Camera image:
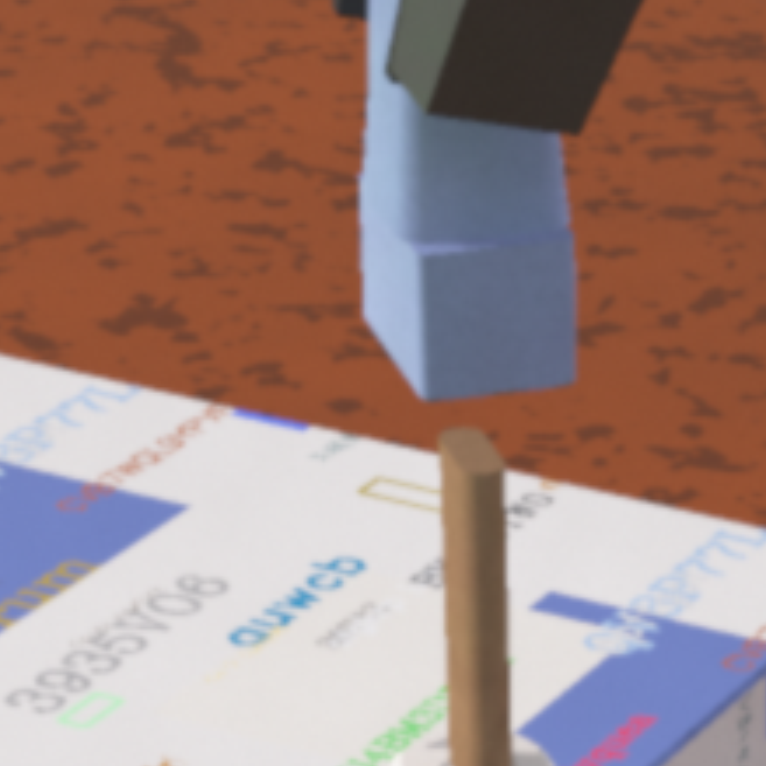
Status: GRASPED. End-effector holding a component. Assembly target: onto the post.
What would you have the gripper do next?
It's lined up and straight, so guide it straight on.

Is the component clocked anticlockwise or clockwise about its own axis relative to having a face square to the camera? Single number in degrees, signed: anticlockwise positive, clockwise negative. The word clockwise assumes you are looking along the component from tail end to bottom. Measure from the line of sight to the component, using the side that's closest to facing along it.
15
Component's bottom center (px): (469, 352)
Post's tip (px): (471, 450)
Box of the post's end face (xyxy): [438, 427, 504, 473]
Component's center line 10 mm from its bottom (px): (465, 202)
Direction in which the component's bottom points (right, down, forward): [-0.05, 0.87, 0.50]
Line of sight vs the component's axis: 67°
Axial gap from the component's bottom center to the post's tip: 6.7 mm
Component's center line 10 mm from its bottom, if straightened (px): (465, 201)
